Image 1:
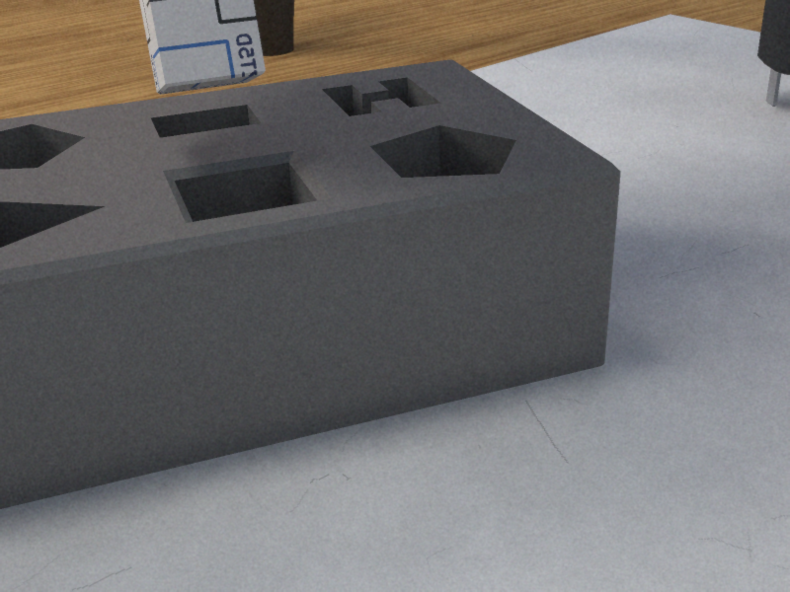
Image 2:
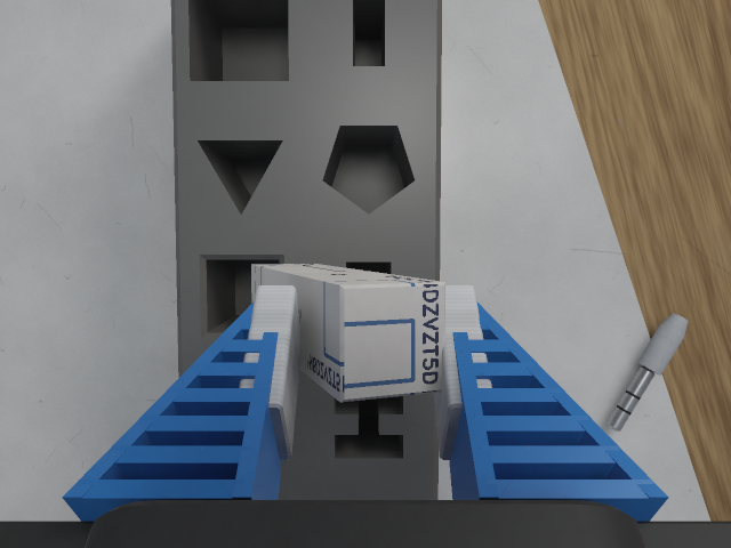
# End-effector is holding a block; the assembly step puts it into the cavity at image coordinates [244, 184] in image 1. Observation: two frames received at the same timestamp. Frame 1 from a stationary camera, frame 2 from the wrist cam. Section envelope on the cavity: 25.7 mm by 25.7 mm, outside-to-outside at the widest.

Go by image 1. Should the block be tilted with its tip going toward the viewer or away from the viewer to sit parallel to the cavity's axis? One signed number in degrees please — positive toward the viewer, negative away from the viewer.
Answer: -20
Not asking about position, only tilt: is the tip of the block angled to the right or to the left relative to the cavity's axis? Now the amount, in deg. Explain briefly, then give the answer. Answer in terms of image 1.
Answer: Tip at (209, 84)
10 mm back along its center line: (201, 37)
If it were straight, that would be at (204, 38)
The difference has a component of 3.0 px to the left
At about 4.79 px/mm, that's 3.0 / 4.79 = 0.6 mm
Its tail end leans asin(0.6 / 10) = 3° that way, so its tip points to the right
Answer: 3 deg right
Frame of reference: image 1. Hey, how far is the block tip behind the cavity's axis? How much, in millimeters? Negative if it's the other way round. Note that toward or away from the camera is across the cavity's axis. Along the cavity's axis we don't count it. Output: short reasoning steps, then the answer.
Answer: Image 1: tip at (209, 84), cavity at (244, 184)
Image 2: tip at (283, 296), cavity at (242, 296)
Let g be the gap along the axis, d the offset away from image 1's camera, and s the offset to the right in image 1
s ≈ -4.7 mm
In image 1 it looks 21.8 mm out along the axis: 0.93 g + 0.38 d = 21.8
In image 2 it looks -11.7 mm out along the axis: 0.23 g - 0.79 d + 0.57 s = -11.7
Solving: g = 16.8 mm, d = 16.3 mm
Answer: 16.3
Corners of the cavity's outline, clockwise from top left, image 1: (172, 172), (288, 154), (320, 196), (193, 217)
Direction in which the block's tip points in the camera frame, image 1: [0.15, 0.97, 0.16]
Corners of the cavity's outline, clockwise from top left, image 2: (204, 260), (278, 260), (279, 333), (206, 333)
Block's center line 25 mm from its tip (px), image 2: (303, 304)
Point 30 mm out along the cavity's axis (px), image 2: (221, 307)
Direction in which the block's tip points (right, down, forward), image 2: [-0.35, -0.06, 0.93]
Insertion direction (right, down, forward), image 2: [0.00, -0.06, 1.00]
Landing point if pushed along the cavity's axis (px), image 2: (290, 291)
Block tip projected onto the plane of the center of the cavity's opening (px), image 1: (219, 158)
